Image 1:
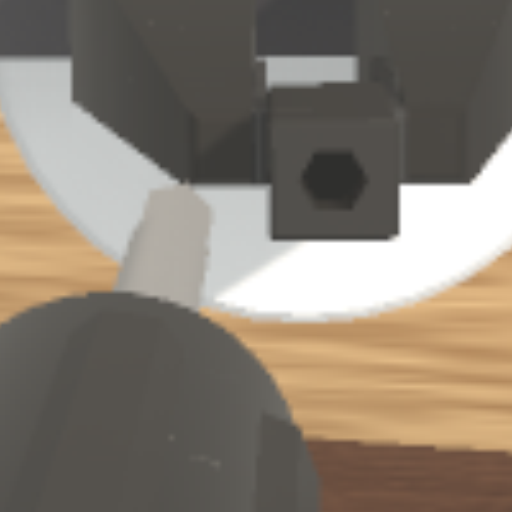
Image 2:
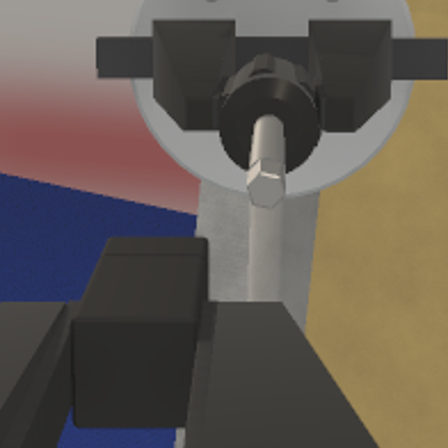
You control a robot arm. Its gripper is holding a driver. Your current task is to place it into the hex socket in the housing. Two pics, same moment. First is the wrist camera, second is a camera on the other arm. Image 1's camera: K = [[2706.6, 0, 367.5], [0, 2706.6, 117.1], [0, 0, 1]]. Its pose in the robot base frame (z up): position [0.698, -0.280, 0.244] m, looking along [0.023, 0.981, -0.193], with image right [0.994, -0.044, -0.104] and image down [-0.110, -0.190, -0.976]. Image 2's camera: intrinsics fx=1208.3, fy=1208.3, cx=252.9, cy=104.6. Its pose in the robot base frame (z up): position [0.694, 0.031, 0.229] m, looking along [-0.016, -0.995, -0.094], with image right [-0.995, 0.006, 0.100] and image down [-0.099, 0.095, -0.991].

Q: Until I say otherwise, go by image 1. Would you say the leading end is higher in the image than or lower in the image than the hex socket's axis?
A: higher

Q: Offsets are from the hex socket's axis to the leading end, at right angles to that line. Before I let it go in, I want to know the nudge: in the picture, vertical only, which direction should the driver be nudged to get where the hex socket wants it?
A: Down

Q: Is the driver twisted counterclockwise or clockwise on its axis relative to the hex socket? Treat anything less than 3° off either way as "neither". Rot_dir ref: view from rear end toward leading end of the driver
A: counterclockwise
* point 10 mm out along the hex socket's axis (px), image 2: x=165, y=252
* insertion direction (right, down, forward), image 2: [0.00, 0.16, -0.99]
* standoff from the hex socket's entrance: 28.8 mm
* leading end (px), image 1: x=176, y=217
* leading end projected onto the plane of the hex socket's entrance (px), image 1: x=189, y=153

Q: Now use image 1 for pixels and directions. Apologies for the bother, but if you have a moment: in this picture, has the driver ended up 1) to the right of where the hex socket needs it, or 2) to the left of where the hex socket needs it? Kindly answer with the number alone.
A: 2

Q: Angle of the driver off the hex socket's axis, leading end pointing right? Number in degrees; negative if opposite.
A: +1
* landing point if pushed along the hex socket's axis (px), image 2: x=269, y=259
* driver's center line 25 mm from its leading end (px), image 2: x=267, y=157

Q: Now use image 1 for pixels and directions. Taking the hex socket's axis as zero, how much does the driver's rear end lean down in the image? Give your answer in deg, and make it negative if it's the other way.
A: +2

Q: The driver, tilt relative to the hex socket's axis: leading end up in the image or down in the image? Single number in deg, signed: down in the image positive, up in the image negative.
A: -2
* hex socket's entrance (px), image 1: x=333, y=180
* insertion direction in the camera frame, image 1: [-0.04, -0.13, 0.99]
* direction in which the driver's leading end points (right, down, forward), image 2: [-0.02, 0.12, -0.99]
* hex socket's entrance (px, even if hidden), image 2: x=158, y=281
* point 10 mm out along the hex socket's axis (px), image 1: x=337, y=202
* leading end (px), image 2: x=266, y=191
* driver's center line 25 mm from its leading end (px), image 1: x=153, y=310
